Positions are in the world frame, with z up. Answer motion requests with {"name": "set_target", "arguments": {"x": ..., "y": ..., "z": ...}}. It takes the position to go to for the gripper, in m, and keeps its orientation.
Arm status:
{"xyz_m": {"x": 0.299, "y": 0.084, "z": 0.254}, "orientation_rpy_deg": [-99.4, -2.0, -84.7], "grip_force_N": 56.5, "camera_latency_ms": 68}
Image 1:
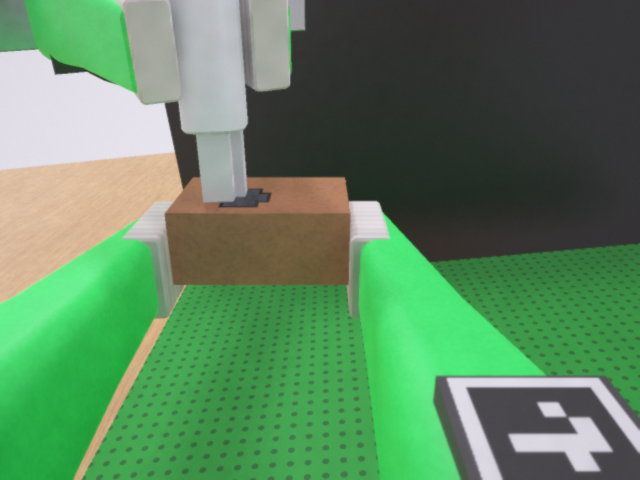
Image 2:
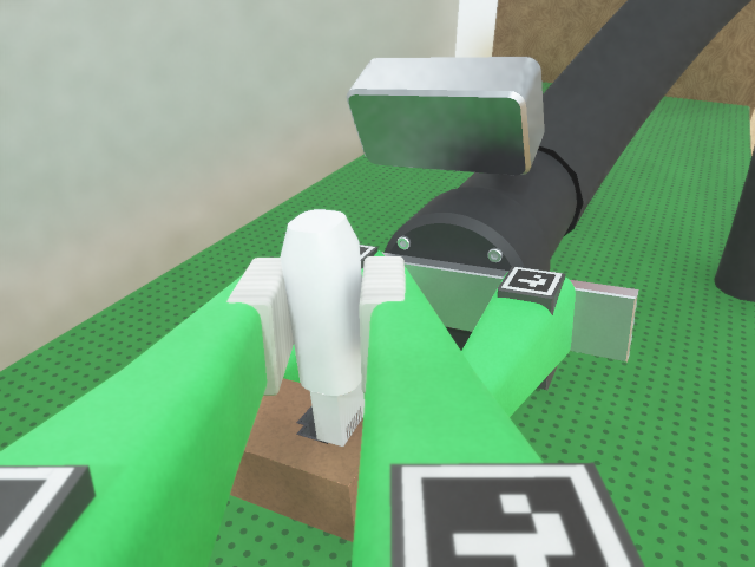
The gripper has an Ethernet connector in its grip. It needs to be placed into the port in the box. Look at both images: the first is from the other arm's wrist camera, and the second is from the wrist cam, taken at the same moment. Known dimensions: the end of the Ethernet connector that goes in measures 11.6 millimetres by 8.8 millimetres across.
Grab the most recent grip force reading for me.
56.5 N
